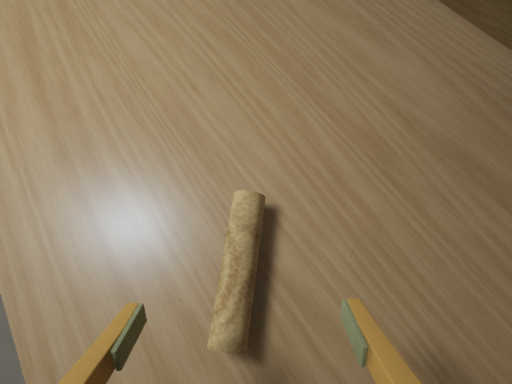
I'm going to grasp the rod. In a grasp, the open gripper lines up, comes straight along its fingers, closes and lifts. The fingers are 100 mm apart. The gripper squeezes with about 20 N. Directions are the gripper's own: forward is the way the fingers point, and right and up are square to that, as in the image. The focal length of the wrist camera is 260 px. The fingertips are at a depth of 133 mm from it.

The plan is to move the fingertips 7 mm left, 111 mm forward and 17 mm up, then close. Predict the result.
It's held firmly, and lifts cleanly.
